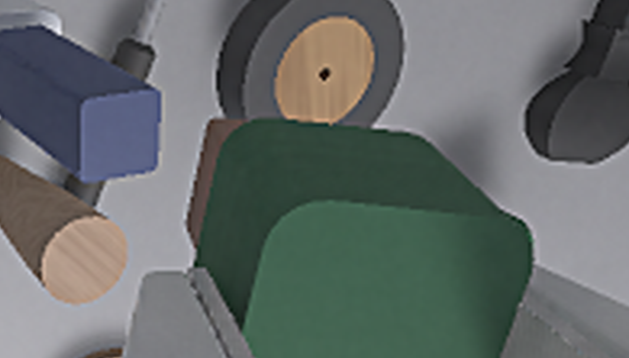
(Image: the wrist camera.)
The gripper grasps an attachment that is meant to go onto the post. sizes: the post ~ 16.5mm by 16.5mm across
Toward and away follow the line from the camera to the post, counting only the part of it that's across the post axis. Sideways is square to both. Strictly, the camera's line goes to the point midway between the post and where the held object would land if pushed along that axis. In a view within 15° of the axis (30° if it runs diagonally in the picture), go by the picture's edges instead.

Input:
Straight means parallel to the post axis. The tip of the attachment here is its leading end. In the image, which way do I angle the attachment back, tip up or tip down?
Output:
Tip down
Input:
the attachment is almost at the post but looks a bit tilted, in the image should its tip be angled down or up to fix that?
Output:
its tip should be angled down.
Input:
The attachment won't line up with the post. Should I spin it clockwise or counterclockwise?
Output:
Spin it 8° counterclockwise.
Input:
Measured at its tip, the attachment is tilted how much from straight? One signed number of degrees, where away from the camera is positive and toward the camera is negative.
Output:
+18°
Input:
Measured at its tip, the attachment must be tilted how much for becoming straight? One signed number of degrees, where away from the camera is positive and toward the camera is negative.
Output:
-18°
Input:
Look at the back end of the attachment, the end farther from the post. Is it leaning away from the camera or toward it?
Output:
Toward it
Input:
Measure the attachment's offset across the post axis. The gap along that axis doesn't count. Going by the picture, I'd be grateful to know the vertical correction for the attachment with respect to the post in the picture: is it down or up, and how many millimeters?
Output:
Down, 6 mm
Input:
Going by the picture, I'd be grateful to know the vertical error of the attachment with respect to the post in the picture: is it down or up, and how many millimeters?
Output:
Up, 6 mm
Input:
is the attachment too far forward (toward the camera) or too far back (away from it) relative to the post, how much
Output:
too far back, 11 mm
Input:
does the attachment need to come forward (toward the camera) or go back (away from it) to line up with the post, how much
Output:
forward, 11 mm
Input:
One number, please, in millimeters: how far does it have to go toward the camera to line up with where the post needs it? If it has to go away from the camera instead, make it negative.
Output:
+11 mm
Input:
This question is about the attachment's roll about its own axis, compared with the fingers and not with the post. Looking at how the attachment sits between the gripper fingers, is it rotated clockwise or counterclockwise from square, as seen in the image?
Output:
Clockwise
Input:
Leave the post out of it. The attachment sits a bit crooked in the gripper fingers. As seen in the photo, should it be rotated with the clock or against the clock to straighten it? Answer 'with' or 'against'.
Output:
against
